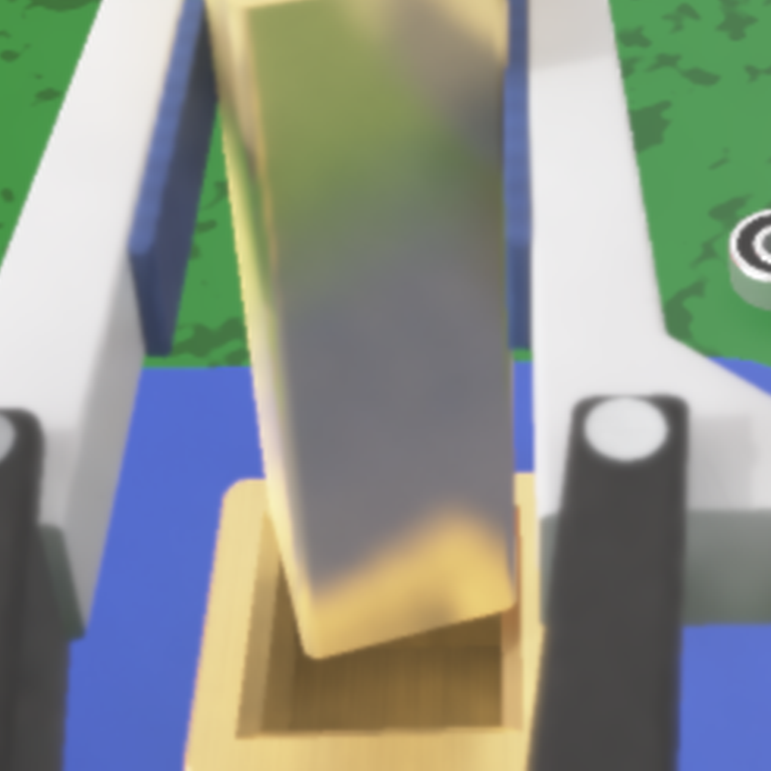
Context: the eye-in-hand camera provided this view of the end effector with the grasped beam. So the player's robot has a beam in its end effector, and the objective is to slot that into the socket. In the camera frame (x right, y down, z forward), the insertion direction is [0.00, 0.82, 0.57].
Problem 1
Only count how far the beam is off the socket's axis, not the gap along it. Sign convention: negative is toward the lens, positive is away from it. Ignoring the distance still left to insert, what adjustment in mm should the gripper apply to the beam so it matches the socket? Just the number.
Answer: -4
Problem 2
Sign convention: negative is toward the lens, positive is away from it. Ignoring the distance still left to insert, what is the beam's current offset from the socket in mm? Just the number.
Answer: 4
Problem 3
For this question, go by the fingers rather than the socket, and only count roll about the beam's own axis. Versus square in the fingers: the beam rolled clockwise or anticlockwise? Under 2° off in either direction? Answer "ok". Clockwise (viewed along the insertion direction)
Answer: Anticlockwise
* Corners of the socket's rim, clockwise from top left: (280,524), (501,519), (502,713), (258,719)
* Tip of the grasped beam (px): (390,547)
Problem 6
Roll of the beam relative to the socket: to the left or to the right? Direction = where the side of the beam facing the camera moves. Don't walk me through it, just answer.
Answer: Right
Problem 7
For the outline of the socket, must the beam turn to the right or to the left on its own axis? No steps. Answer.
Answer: Left
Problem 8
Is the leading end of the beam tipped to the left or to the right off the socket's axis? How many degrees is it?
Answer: 0°
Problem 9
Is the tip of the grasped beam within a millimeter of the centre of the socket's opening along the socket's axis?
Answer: No
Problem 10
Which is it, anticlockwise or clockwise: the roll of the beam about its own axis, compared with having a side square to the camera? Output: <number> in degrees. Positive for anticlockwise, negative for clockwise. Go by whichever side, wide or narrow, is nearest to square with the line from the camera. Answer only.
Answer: 10
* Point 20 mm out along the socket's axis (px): (374,471)
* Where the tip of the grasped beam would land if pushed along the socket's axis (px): (392,577)
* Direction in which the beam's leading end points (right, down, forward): [0.00, 0.82, 0.57]
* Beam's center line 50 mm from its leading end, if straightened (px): (359,140)
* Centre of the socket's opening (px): (386,614)
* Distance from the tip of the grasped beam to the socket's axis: 4 mm
